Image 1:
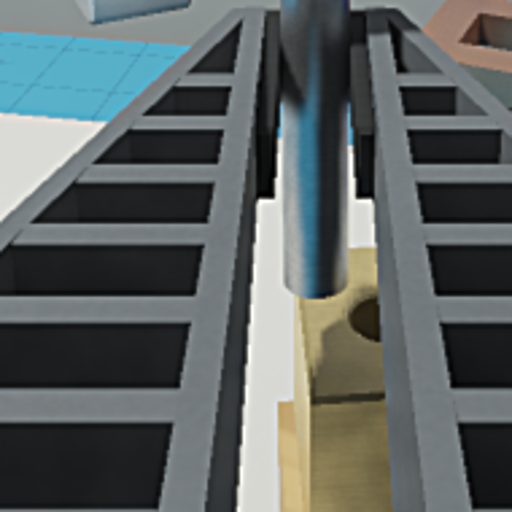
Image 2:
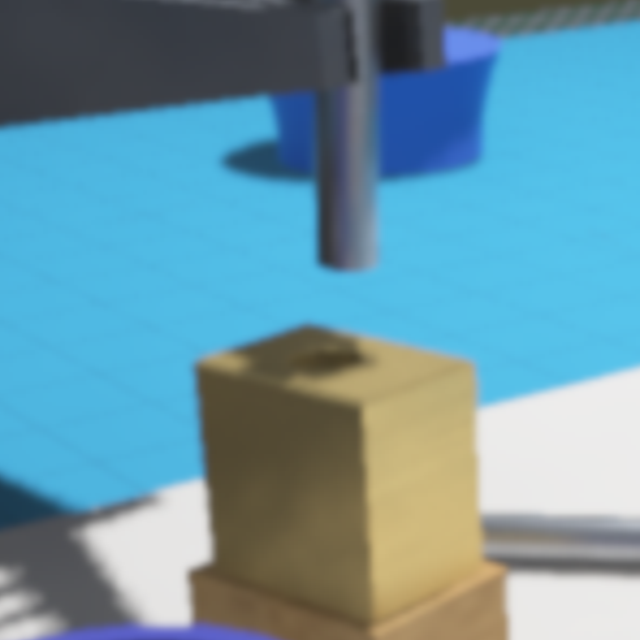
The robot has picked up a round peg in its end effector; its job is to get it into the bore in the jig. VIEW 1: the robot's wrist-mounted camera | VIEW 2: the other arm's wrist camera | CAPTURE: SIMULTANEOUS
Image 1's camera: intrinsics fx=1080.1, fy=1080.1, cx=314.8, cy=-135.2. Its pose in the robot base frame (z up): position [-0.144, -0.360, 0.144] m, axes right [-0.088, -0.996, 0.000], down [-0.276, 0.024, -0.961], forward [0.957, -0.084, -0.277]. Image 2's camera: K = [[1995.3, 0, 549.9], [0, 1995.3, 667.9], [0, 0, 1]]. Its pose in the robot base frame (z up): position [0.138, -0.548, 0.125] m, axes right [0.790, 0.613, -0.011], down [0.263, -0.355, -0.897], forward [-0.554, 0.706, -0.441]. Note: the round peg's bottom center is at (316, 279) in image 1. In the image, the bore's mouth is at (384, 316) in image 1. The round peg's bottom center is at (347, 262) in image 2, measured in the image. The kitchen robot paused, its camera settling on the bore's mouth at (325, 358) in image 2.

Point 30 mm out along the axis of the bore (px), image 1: (389, 104)
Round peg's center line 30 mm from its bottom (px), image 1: (315, 44)
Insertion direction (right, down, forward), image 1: [0.00, 0.96, 0.28]
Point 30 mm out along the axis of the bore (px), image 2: (309, 108)
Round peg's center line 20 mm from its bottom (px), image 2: (346, 100)
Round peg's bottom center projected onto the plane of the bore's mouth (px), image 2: (351, 334)
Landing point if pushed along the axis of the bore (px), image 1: (316, 344)
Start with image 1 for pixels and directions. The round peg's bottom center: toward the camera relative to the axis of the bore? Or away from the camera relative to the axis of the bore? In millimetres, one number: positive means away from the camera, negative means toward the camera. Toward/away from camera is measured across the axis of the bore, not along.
-5.3
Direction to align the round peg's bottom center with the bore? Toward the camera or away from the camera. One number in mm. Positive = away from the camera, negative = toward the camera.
5.3
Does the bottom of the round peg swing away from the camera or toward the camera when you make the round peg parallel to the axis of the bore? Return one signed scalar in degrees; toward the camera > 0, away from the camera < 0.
-4
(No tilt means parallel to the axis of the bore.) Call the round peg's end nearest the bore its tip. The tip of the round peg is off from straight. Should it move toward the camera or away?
away
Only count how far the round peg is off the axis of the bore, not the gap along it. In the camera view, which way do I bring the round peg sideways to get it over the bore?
To the right
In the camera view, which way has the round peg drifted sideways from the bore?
To the left
